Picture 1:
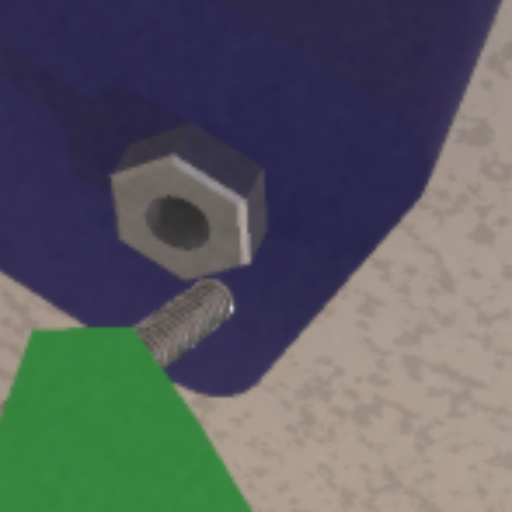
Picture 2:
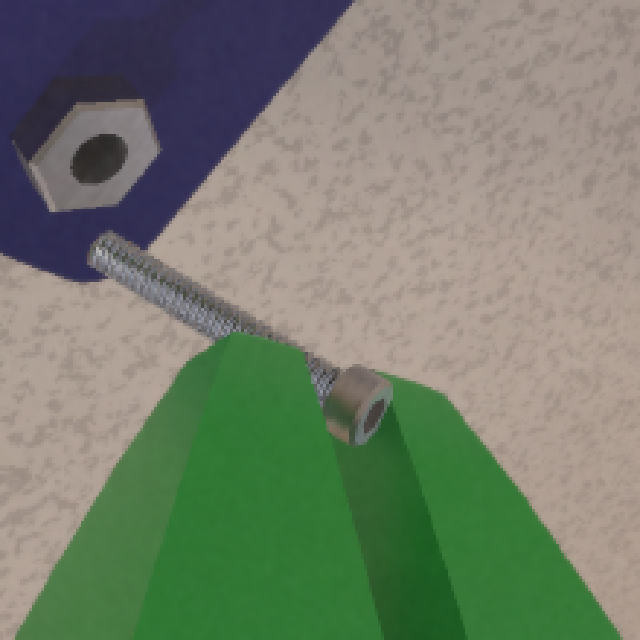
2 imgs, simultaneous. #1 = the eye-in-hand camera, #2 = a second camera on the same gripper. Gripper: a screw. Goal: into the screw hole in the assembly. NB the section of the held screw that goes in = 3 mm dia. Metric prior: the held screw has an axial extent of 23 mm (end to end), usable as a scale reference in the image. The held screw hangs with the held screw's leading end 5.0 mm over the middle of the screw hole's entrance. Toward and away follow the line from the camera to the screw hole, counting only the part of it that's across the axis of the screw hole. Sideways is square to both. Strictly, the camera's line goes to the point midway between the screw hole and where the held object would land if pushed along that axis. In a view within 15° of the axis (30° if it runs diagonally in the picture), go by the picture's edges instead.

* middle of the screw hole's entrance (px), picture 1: (177, 223)
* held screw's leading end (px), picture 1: (212, 299)
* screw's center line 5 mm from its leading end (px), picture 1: (177, 326)
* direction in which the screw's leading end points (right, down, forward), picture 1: [0.57, -0.24, 0.79]
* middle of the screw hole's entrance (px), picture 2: (99, 159)
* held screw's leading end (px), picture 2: (101, 248)
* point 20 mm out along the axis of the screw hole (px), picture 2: (237, 341)
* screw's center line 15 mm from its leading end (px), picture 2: (269, 352)
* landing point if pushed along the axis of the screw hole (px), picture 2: (72, 207)
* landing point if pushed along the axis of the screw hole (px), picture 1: (238, 250)

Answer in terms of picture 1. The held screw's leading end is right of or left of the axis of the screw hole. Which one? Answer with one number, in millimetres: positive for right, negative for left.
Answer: 4.3

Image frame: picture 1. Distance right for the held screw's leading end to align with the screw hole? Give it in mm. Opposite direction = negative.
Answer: -4.3

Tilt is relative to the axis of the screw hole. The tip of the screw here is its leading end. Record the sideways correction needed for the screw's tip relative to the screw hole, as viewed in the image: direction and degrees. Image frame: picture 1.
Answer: Left, 14°

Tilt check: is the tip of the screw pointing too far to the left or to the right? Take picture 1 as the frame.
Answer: right

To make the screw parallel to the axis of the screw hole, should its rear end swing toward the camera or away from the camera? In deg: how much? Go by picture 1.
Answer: away, 17°

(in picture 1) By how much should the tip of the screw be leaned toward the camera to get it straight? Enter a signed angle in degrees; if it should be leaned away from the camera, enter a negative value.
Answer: 17°
